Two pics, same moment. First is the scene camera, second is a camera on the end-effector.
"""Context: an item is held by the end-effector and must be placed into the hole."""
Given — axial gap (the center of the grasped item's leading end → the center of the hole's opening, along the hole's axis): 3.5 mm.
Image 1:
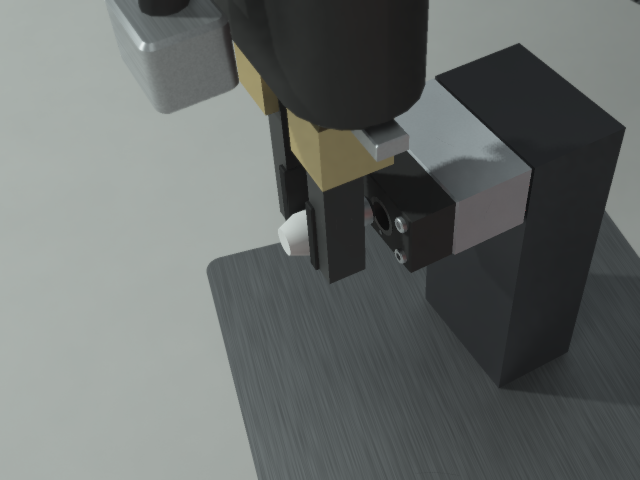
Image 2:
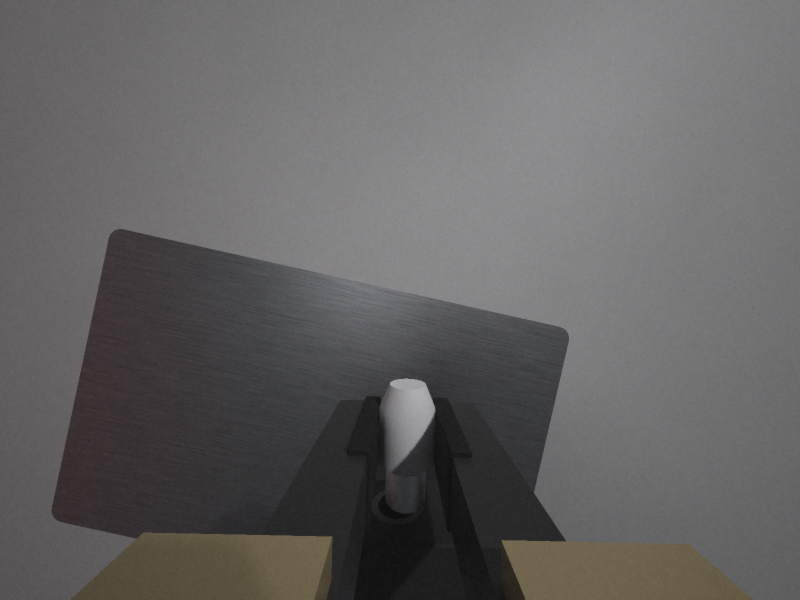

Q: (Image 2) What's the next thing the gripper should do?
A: Shift the item 2 mm left and 5 mm to the far side. Then slide it straight in.
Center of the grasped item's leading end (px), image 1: [369, 207]
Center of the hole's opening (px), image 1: [381, 216]
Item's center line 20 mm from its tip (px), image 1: [323, 225]
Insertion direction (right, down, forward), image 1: [0.88, -0.38, 0.27]
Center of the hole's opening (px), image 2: [397, 504]
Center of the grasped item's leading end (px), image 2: [405, 504]
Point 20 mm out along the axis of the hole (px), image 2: [397, 442]
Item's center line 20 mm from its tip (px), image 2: [406, 438]
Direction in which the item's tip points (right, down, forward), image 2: [-0.02, 1.00, 0.02]
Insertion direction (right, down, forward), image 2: [0.00, 1.00, 0.01]
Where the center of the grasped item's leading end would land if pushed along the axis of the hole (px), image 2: [405, 515]
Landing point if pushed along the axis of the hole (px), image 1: [377, 203]
